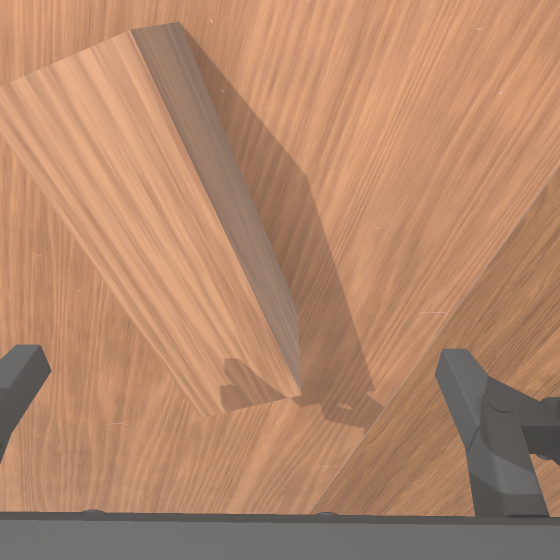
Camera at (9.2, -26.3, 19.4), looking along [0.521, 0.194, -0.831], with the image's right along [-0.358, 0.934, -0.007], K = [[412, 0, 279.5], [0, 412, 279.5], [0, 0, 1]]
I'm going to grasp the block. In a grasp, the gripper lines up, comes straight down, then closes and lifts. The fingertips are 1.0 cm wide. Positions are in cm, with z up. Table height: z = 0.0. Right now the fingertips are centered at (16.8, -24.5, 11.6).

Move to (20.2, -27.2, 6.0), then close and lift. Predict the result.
It's held firmly, and lifts cleanly.

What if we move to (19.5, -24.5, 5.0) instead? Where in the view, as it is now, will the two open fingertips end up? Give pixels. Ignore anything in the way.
(115, 291) and (355, 293)
